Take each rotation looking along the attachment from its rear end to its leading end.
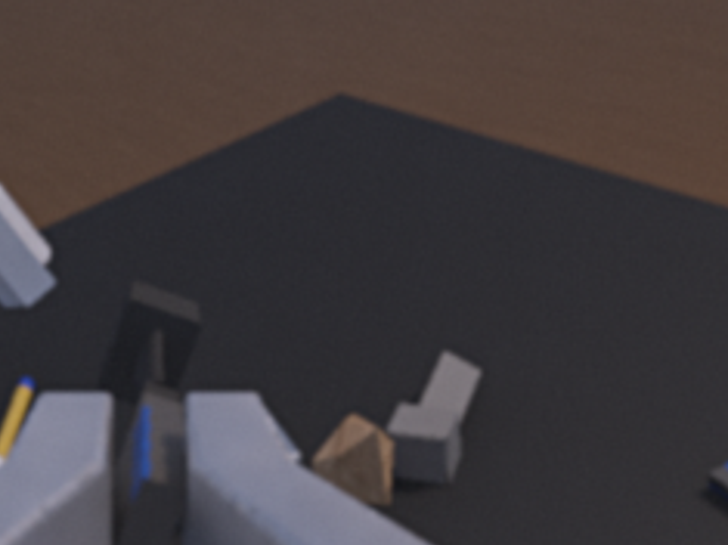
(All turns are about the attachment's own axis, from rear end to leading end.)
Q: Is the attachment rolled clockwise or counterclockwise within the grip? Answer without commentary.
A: clockwise
